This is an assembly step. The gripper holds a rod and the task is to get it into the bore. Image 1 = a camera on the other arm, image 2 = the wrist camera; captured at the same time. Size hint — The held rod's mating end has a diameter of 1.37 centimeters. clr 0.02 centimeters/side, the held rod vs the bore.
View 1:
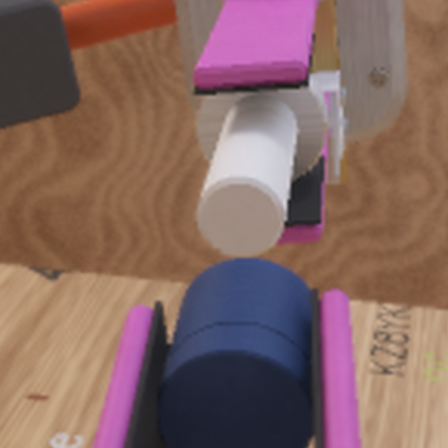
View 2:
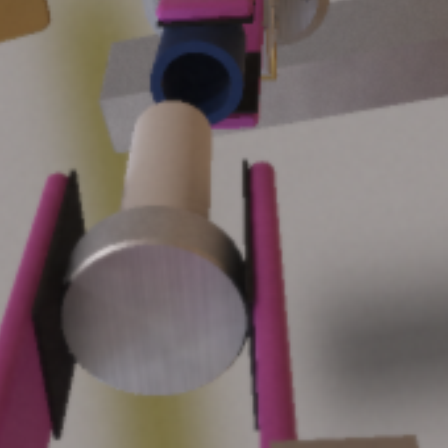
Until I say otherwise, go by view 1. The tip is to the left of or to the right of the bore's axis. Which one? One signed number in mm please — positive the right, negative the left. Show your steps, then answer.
Tip at (240, 219), bore at (249, 320)
Gap along the axis ≈ 29.2 mm
Pushed straight in, it lands at (223, 310)
Its miss has a component of 27.8 px to the left
Scale that way ≈ 7.5 px/mm
Offset = 27.8 / 7.5 = 3.7 mm
Answer: -3.7
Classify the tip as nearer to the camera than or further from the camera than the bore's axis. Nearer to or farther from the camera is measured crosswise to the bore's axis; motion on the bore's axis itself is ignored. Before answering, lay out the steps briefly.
View 1: tip at (240, 219), bore at (249, 320)
View 2: tip at (173, 134), bore at (196, 85)
Let g be the gap along the axis, d the offset away from view 1's camera, and s the offset to the right in view 1
s ≈ -3.7 mm
In view 1 it looks 15.2 mm out along the axis: 0.49 g - 0.87 d - 0.02 s = 15.2
In view 2 it looks -2.5 mm across the axis (right is positive): 0.88 d + 0.48 s = -2.5
Solving: g = 29.4 mm, d = -0.8 mm
Answer: Nearer
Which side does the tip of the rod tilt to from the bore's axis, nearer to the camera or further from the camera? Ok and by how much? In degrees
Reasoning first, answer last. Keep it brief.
Tip at (240, 219)
50 mm back along its center line: (262, 122)
If it were straight, that would be at (260, 110)
The difference has a component of 10.9 px further from the camera
At about 4.94 px/mm, that's 10.9 / 4.94 = 2.2 mm
Its tail end leans asin(2.2 / 50) = 3° that way, so its tip points nearer to the camera
Answer: Nearer, 3°
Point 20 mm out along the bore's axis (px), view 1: (259, 254)
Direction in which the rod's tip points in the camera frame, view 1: [-0.03, 0.42, -0.90]
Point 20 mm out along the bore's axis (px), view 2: (188, 128)
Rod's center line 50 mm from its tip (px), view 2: (155, 300)
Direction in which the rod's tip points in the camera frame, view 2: [0.01, -0.46, 0.89]
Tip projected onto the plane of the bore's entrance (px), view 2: (186, 69)
